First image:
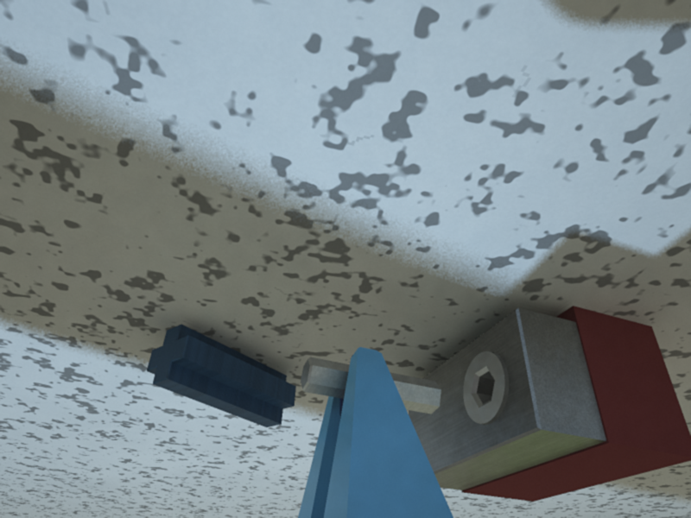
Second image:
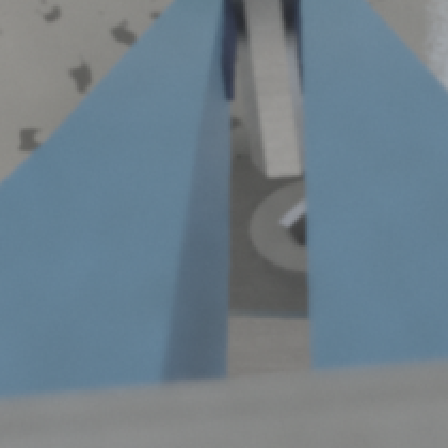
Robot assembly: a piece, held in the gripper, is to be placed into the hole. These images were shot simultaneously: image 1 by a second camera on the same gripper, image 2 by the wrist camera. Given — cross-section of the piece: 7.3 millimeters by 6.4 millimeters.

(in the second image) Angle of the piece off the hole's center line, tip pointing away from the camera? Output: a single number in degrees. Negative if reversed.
0

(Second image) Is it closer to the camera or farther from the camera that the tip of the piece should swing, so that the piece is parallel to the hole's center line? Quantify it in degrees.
0°

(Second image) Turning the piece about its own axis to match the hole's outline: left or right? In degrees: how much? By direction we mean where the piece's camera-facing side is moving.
Left, 9°

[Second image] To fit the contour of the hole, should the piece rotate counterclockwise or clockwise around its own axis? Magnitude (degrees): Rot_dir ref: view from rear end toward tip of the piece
Clockwise, 9°

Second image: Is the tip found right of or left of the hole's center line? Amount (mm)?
Left, 3.2 mm

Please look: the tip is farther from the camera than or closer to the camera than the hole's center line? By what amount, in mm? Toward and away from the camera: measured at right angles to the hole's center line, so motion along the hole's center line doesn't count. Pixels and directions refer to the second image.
Closer, 3.2 mm

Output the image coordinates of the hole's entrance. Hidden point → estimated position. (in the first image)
(482, 386)

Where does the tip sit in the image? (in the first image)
(435, 397)

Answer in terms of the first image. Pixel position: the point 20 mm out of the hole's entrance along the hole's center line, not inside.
(406, 371)

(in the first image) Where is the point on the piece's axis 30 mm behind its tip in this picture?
(310, 374)

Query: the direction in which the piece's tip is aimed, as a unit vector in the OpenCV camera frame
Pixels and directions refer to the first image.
[0.93, 0.24, 0.28]

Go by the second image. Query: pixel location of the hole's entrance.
(319, 222)

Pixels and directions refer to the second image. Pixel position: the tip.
(284, 161)

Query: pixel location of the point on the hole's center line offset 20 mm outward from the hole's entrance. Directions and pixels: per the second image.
(302, 80)

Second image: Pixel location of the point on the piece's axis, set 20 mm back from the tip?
(265, 8)

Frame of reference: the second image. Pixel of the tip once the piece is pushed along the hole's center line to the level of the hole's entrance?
(294, 243)

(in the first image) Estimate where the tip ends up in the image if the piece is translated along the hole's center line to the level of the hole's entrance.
(478, 405)
